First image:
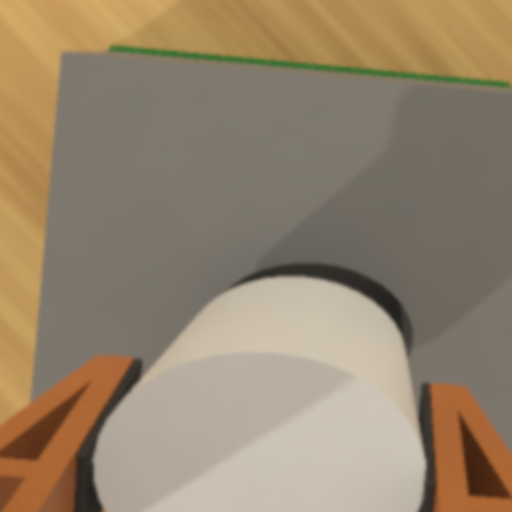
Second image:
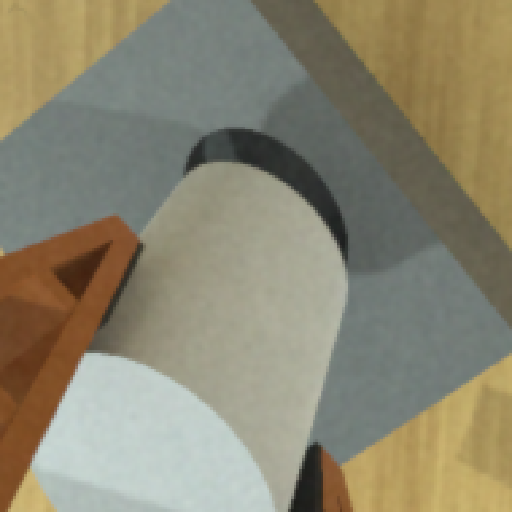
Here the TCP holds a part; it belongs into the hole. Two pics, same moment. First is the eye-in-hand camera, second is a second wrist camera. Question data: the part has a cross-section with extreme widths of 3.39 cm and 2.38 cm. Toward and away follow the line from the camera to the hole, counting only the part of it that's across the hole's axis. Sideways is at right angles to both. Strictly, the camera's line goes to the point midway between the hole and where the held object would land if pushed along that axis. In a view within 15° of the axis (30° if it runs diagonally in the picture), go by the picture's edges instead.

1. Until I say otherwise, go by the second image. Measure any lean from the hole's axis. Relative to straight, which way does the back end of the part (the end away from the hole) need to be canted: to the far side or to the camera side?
Camera side
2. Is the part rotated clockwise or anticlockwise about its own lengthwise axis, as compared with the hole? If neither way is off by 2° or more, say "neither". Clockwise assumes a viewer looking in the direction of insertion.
neither
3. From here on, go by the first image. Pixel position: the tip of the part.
(295, 355)
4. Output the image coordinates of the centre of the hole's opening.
(310, 335)
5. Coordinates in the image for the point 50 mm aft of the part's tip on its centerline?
(264, 458)
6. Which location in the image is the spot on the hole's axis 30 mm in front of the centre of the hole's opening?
(313, 395)
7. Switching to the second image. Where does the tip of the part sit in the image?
(259, 252)
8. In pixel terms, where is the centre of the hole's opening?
(265, 216)
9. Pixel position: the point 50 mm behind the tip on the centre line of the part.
(159, 457)
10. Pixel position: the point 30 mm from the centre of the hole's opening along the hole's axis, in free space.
(220, 287)
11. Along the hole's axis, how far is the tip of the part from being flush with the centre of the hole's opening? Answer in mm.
11.6 mm
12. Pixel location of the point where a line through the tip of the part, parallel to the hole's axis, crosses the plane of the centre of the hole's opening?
(273, 227)
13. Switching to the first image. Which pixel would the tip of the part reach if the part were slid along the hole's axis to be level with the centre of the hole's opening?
(295, 334)
